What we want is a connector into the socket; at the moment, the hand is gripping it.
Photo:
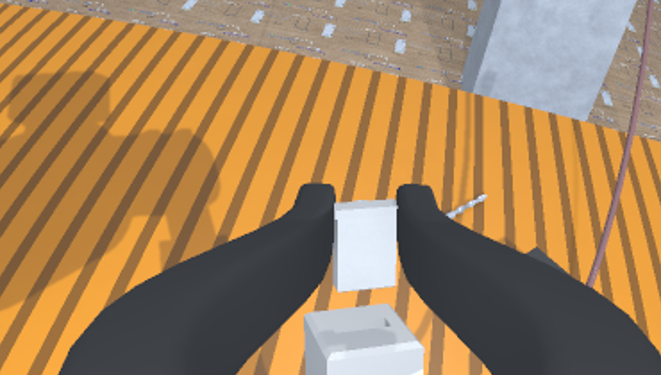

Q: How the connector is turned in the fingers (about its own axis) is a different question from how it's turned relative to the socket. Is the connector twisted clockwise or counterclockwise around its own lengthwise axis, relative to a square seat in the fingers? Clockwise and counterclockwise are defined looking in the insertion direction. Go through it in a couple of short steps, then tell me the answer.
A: Across its leading end, its midline runs from (335, 289) to (392, 283)
Square in the fingers, that would run from (334, 285) to (393, 286)
So it's rolled about 16° counterclockwise
So: Counterclockwise
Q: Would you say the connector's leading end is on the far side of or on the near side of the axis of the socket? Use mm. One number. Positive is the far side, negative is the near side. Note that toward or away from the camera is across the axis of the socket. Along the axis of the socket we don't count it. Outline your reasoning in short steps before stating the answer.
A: Leading end at (364, 286), socket at (360, 325)
Gap along the axis ≈ 10.8 mm
Pushed straight in, it lands at (363, 329)
Its miss has a component of 4.7 px to the near side
Scale that way ≈ 1.98 px/mm
Offset = 4.7 / 1.98 = 2.4 mm
So: -2.4
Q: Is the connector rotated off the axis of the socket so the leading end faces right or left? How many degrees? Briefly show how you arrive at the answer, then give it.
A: Leading end at (364, 286)
10 mm back along its center line: (364, 243)
If it were straight, that would be at (364, 243)
The difference has a component of 0.3 px right
At about 4.67 px/mm, that's 0.3 / 4.67 = 0.1 mm
Its back end leans asin(0.1 / 10) = 1° that way, so its leading end points left
So: Left, 1 degree
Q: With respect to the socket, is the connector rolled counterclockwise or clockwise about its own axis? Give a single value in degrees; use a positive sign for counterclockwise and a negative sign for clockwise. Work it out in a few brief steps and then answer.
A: Across its leading end, its midline runs from (335, 289) to (392, 283)
Matched to the socket, that would run from (335, 289) to (392, 282)
So it's rolled about 1° clockwise
So: -1
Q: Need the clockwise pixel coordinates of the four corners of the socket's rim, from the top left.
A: (329, 324), (384, 317), (391, 326), (335, 333)
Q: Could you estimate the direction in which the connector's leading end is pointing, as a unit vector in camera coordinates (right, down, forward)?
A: [-0.03, 0.95, 0.32]
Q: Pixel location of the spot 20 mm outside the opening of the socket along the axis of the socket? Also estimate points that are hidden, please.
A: (361, 243)
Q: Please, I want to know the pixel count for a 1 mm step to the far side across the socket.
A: 1.9
